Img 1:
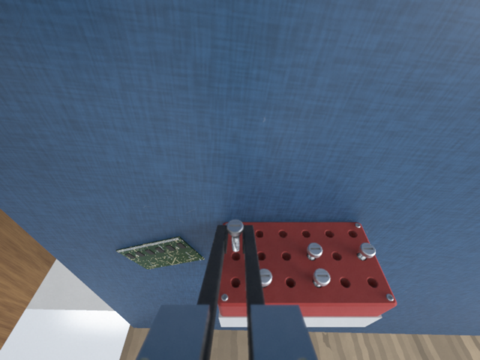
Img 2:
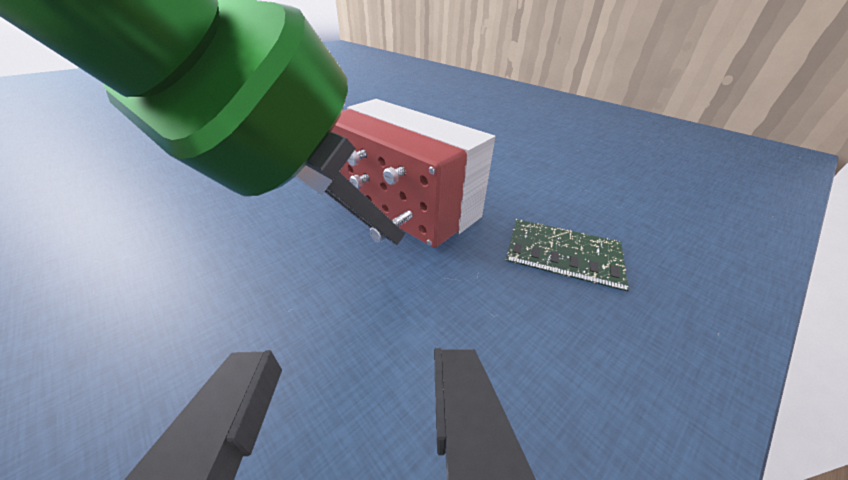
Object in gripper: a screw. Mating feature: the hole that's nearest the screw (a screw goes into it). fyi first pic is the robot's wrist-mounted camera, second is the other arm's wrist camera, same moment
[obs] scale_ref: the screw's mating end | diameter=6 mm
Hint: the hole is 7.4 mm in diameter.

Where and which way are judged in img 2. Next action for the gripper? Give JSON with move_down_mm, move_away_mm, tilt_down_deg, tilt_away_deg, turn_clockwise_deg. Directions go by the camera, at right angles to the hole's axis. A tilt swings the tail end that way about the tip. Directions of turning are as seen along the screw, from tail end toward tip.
{"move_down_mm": 0.2, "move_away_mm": 0.2, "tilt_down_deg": 0, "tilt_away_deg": 0, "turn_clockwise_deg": 0}
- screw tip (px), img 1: (235, 248)
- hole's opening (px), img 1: (235, 256)
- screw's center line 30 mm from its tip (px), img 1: (235, 228)
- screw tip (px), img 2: (409, 214)
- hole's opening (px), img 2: (423, 206)
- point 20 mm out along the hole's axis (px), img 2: (404, 218)
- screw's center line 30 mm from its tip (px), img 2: (378, 233)
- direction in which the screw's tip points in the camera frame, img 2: [0.67, -0.48, 0.57]
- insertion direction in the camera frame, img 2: [0.67, -0.47, 0.57]
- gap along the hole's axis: 14.0 mm
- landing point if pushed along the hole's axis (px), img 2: (422, 206)
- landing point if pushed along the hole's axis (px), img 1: (236, 256)

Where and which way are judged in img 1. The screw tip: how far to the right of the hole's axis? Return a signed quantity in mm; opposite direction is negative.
0.1
